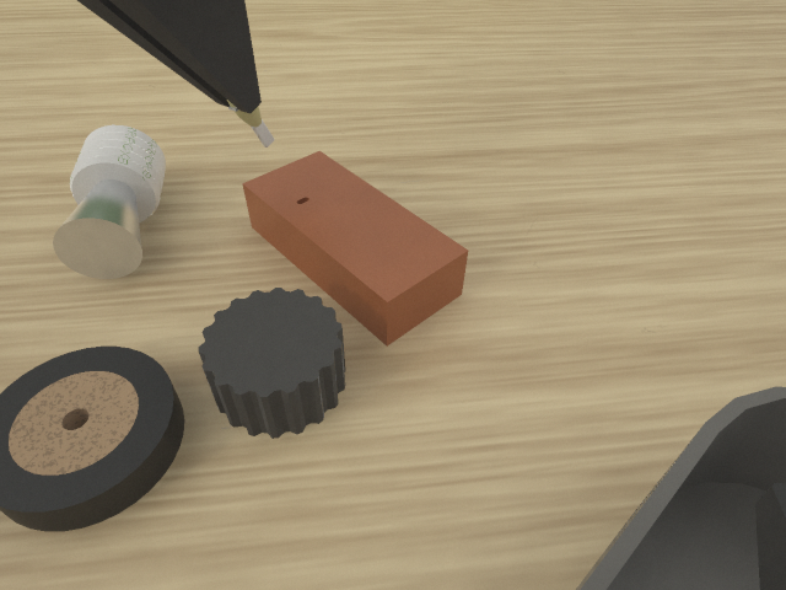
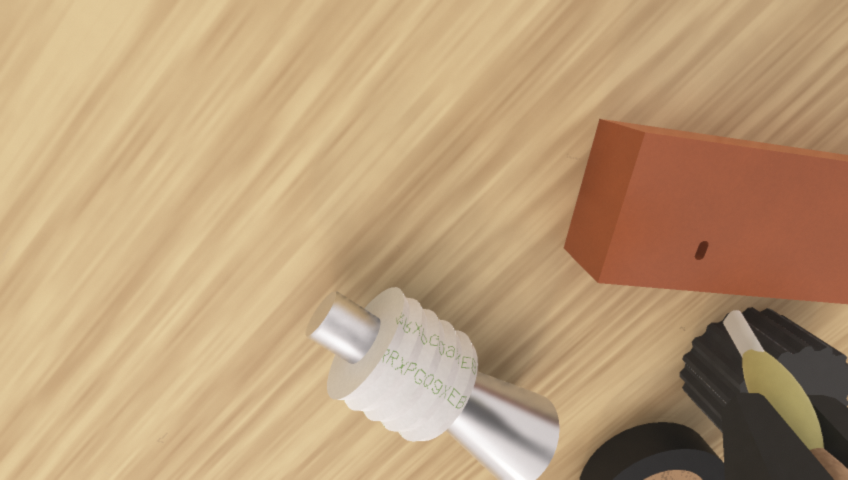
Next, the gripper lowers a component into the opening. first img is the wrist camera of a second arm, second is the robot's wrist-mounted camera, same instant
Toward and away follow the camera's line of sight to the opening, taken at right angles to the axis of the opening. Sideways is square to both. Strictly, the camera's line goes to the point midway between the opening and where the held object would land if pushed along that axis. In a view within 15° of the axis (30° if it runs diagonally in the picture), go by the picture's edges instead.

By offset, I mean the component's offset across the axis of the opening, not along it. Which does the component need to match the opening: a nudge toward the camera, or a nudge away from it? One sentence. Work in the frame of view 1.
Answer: It needs a nudge toward the camera.

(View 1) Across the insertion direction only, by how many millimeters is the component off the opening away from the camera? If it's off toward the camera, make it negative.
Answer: +3 mm

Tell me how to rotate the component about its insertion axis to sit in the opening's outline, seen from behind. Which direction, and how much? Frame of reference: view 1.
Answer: Clockwise, 9 degrees

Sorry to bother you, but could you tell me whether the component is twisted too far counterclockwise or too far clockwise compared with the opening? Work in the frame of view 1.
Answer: Counterclockwise

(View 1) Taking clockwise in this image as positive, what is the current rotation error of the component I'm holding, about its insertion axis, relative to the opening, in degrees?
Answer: -9°

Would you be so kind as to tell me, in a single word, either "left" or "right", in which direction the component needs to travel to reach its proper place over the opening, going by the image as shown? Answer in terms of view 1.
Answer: right

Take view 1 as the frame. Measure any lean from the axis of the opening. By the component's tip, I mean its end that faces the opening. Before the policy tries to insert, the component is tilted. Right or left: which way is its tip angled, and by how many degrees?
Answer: Right, 21 degrees

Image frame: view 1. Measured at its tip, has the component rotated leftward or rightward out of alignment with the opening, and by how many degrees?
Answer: Rightward, 21°

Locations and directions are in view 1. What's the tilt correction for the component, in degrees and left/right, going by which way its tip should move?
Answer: 21° left

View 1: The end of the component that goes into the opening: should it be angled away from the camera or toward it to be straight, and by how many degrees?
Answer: Toward the camera, 6°

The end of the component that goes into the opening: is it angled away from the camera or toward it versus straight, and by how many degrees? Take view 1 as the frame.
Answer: Away from the camera, 6°

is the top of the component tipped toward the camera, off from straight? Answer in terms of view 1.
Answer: yes
